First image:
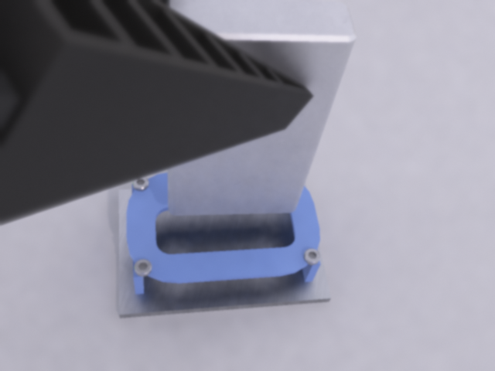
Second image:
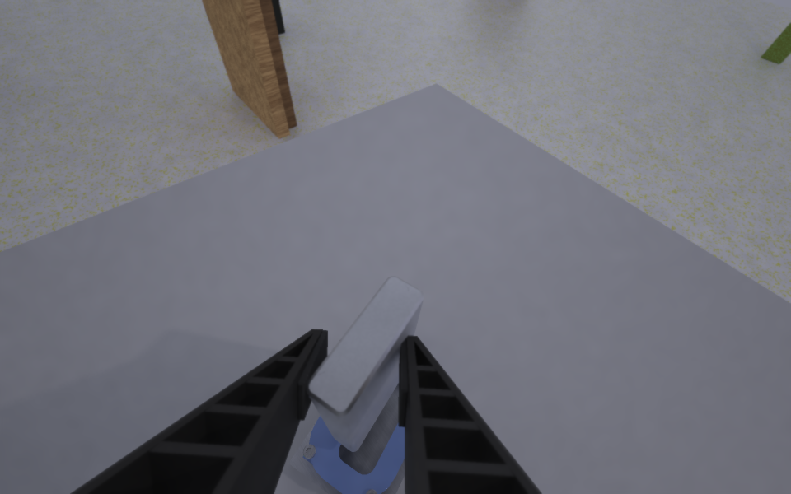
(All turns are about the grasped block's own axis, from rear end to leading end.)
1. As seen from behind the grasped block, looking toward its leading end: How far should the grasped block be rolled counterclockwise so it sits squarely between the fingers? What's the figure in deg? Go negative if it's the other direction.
29

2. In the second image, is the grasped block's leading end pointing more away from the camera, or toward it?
Away
